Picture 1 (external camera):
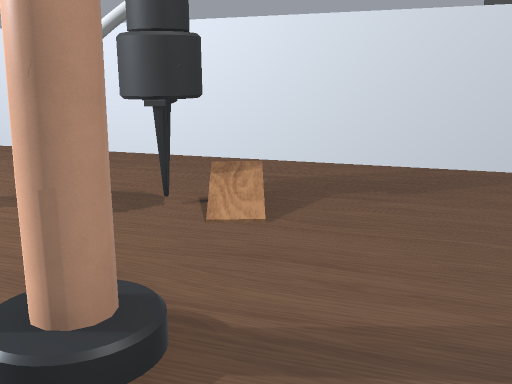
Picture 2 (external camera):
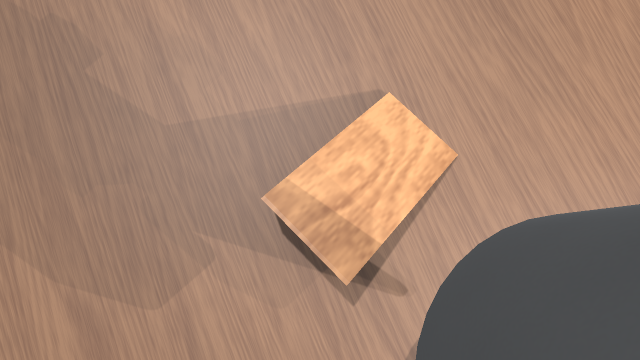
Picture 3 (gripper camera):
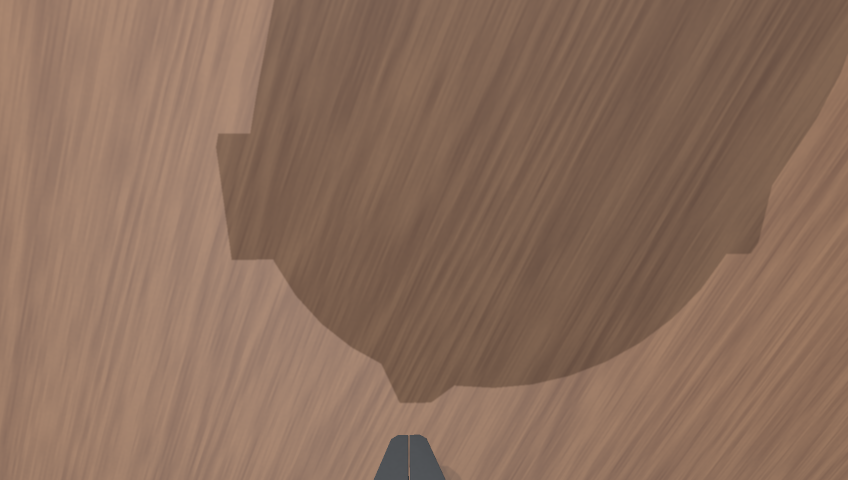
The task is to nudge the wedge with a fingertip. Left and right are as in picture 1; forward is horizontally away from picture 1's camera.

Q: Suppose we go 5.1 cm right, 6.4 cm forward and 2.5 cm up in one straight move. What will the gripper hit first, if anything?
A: Nothing
